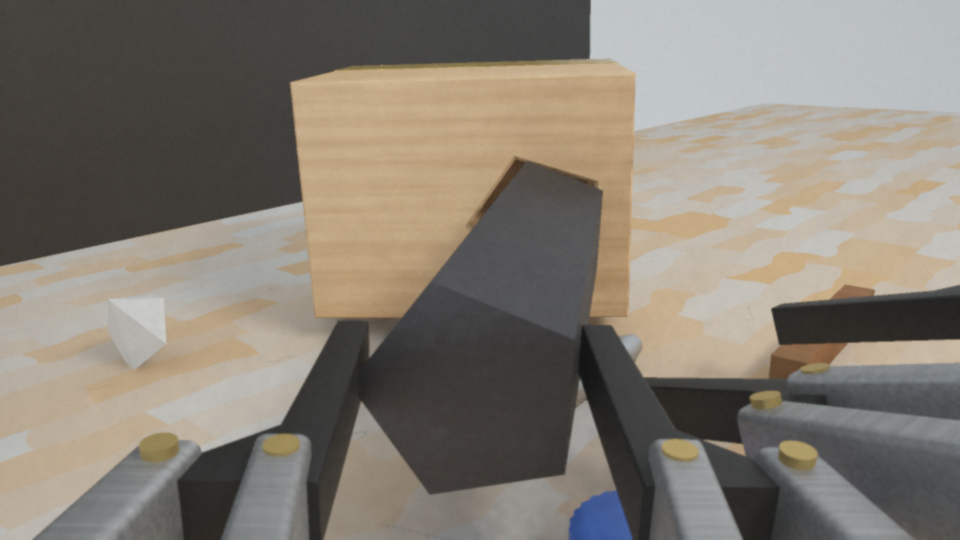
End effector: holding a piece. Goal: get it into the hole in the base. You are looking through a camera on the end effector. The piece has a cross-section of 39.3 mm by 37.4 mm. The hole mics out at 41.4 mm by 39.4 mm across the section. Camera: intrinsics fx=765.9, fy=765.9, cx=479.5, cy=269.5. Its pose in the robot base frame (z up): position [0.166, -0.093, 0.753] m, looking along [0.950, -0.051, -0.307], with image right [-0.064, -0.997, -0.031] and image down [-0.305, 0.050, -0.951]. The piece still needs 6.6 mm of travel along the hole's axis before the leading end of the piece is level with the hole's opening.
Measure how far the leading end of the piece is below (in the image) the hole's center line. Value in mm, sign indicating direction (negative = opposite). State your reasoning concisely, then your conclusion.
Tip at (544, 225), hole at (538, 224)
Gap along the axis ≈ 6.6 mm
Pushed straight in, it lands at (544, 220)
Its miss has a component of 4.2 px up in the image
Scale that way ≈ 3.09 px/mm
Offset = 4.2 / 3.09 = 1.4 mm
=> -1.4
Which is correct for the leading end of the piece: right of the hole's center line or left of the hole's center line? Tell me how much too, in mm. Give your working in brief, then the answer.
Tip at (544, 225), hole at (538, 224)
Gap along the axis ≈ 6.6 mm
Pushed straight in, it lands at (544, 220)
Its miss has a component of 6.6 px right
Scale that way ≈ 3.19 px/mm
Offset = 6.6 / 3.19 = 2.1 mm
=> Right, 2.1 mm
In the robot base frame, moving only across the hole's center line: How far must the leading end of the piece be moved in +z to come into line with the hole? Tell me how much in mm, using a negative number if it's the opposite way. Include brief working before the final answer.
Move right ≈ -2.1 mm, along [-0.13, -0.99, -0.03]
Move down in the image ≈ 1.3 mm, along [0.00, 0.03, -1.00]
z: -2.1 × -0.03 + 1.3 × -1.0 = -1.2 mm
=> -1.2
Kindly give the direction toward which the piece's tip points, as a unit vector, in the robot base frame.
[0.97, -0.25, -0.01]
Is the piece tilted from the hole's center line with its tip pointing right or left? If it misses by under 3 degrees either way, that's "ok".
Right
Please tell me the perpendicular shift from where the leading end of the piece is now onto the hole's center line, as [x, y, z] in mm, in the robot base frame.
[0.3, 2.1, -1.3]
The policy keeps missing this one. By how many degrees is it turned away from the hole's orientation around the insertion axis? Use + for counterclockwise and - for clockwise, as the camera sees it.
-3°
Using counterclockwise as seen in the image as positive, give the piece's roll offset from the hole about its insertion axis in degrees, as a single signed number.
-3
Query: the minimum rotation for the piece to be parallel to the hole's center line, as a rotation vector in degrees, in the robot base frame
[0, -1, 7]
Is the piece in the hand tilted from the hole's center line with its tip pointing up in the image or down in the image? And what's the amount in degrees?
0 degrees
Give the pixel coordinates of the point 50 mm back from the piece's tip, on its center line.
(522, 275)
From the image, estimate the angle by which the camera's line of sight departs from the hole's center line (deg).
15 degrees
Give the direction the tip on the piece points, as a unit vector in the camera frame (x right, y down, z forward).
[0.19, -0.30, 0.94]
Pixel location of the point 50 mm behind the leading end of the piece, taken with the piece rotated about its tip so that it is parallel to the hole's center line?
(547, 278)
